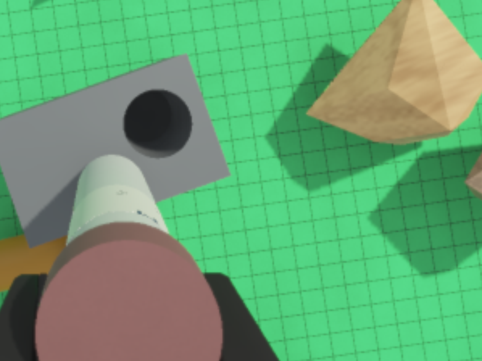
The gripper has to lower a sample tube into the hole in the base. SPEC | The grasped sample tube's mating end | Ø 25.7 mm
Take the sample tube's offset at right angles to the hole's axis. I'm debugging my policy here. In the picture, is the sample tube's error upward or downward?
Downward
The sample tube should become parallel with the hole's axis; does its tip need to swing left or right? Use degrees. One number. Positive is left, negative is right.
1
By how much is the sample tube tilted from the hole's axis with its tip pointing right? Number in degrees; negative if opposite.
1
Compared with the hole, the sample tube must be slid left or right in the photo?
Right
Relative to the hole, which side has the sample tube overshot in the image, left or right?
Left
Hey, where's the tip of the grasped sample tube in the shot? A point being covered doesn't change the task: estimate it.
[111, 188]
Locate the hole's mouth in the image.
[157, 123]
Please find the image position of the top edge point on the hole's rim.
[157, 89]
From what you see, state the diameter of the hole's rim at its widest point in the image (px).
69 px
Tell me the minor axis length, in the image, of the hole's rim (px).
69 px
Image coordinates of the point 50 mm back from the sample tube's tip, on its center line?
[115, 221]
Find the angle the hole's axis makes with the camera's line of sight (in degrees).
8 deg
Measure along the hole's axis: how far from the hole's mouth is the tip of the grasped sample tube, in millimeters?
Unclear from nearly end-on: probably 0 to 10 mm. A look from the side would settle it.
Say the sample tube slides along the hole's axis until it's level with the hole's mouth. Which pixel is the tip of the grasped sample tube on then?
[111, 187]
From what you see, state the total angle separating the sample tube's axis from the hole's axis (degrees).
1 deg
